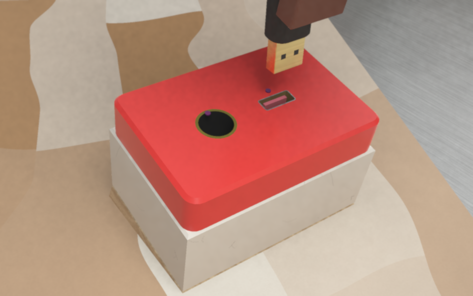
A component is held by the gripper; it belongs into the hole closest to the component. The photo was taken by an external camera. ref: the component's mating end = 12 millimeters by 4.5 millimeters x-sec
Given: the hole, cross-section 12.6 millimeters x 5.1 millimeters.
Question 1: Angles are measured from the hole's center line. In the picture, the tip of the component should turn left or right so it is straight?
left
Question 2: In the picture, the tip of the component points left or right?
right
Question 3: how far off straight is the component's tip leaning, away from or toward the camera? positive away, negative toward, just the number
-6°
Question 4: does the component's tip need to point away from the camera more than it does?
yes
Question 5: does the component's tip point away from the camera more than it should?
no
